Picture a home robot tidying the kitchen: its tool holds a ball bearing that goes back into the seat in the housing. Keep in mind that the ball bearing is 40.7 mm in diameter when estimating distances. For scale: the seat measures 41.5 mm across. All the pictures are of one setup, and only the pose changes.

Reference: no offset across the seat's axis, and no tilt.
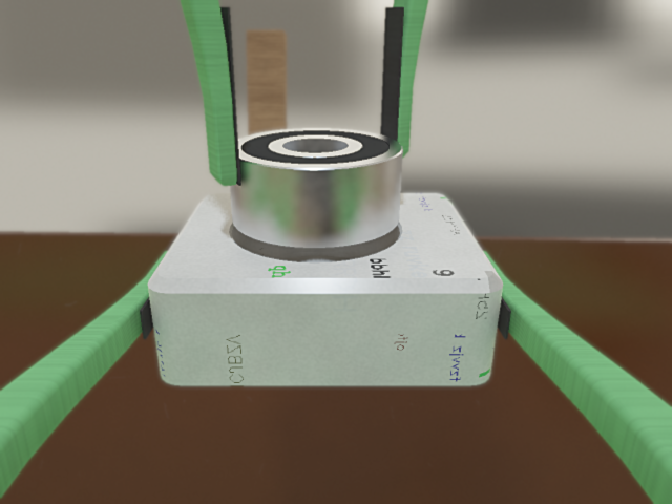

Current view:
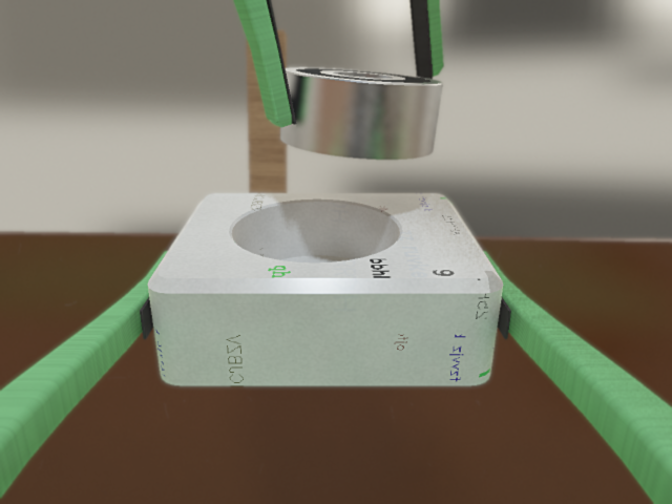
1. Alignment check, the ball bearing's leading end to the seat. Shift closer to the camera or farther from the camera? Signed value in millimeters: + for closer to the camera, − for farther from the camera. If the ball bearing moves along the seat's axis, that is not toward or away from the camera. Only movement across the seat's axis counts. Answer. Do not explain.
18.5
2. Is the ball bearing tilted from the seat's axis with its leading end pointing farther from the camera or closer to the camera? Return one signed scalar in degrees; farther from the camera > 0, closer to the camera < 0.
-2
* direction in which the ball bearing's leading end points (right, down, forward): [-0.07, 0.93, 0.36]

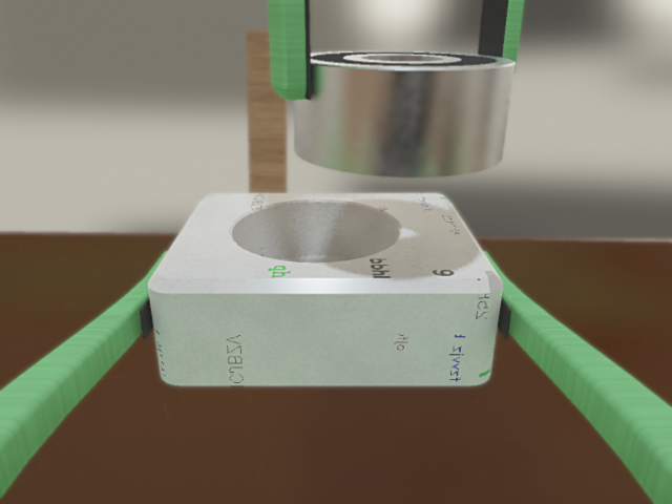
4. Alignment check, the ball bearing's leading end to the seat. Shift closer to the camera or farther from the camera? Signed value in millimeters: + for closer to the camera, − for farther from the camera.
-18.3
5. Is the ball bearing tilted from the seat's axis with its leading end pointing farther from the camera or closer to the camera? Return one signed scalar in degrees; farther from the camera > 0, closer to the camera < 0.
0
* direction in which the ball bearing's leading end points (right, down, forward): [-0.01, 0.92, 0.39]

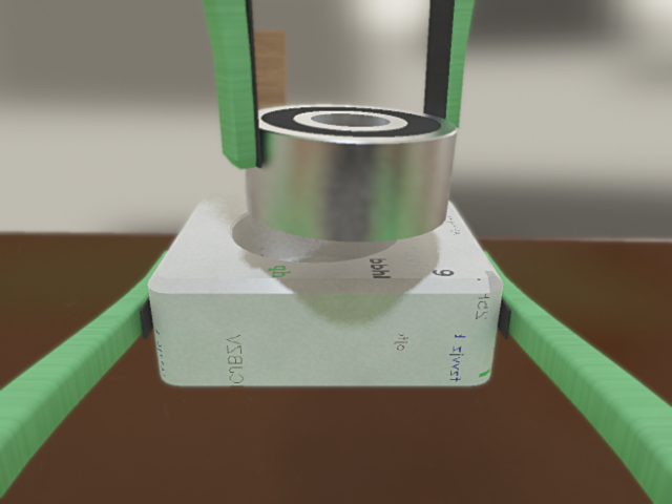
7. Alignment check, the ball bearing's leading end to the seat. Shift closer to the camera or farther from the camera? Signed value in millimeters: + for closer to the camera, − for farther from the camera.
-20.5
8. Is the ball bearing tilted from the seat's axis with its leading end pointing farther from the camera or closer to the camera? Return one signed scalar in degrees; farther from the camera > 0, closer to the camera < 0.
-1
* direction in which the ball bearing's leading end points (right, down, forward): [-0.04, 0.93, 0.38]

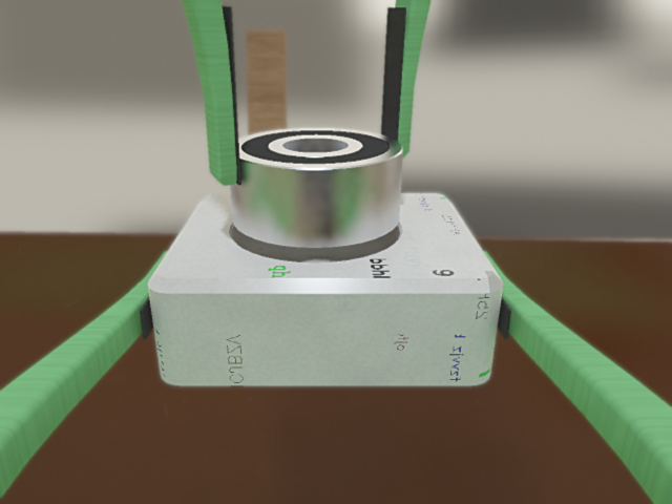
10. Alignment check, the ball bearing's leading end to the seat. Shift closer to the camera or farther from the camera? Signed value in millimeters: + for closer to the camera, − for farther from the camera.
0.0
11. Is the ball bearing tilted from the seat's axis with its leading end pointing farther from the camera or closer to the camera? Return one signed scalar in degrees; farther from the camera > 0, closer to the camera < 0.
0
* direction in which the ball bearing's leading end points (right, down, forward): [0.00, 0.92, 0.39]

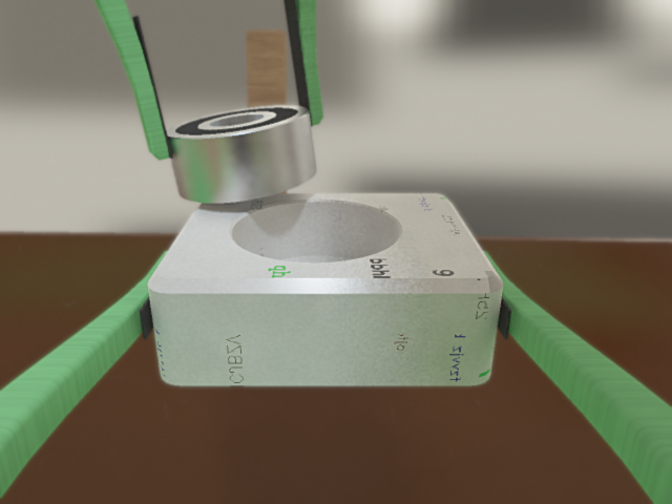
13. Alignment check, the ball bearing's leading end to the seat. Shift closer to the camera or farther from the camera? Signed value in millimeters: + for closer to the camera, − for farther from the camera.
30.0
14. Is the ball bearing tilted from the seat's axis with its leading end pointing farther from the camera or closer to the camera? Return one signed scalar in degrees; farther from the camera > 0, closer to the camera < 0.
-1
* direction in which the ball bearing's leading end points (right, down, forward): [0.13, 0.91, 0.39]
